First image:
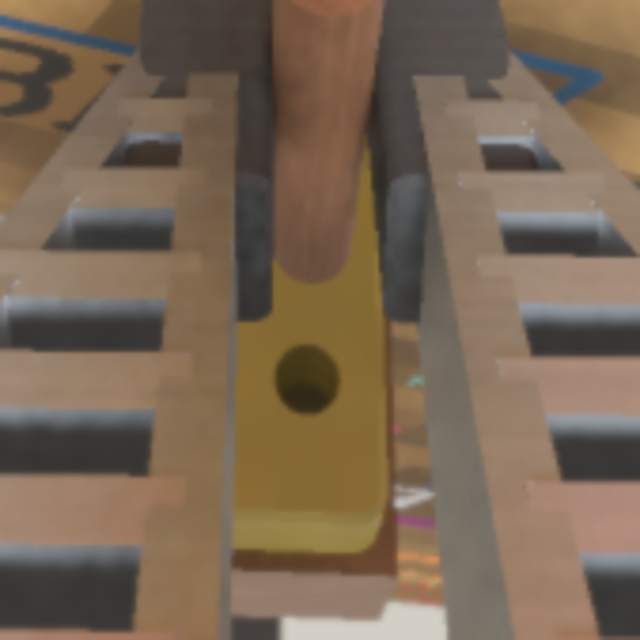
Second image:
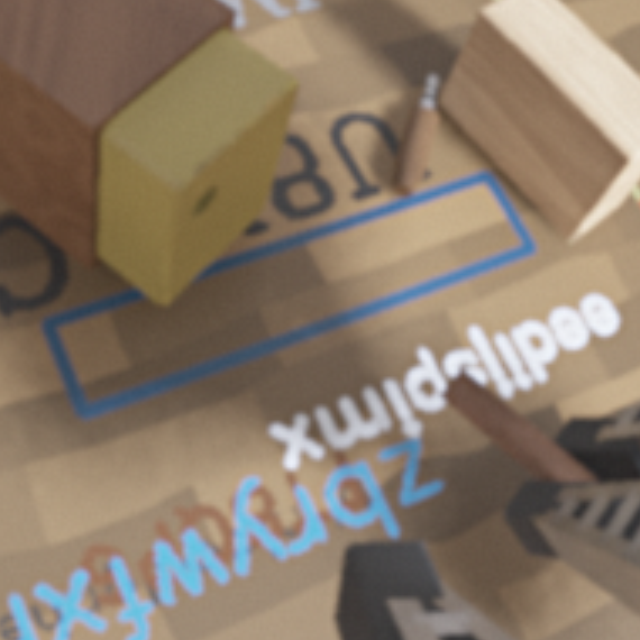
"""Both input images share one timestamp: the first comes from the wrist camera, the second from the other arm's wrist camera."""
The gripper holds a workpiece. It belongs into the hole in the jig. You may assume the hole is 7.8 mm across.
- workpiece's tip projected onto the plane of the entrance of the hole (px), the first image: (299,411)
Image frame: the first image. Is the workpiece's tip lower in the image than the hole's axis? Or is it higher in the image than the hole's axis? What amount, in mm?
3.4 mm lower
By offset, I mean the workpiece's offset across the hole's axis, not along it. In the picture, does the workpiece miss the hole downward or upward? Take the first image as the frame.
It misses downward in the picture.
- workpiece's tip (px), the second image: (450,380)
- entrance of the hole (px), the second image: (204,201)
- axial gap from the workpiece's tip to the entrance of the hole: 57.9 mm
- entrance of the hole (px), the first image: (307,379)
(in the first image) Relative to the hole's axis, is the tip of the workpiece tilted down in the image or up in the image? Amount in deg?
0°
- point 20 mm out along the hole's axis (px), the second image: (284,264)
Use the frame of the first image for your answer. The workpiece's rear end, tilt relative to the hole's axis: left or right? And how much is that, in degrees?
0°
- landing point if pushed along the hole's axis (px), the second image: (209,189)
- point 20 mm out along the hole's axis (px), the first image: (311,329)
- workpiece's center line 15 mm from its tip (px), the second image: (512,433)
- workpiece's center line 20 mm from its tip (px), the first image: (317,153)
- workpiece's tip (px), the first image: (311,242)
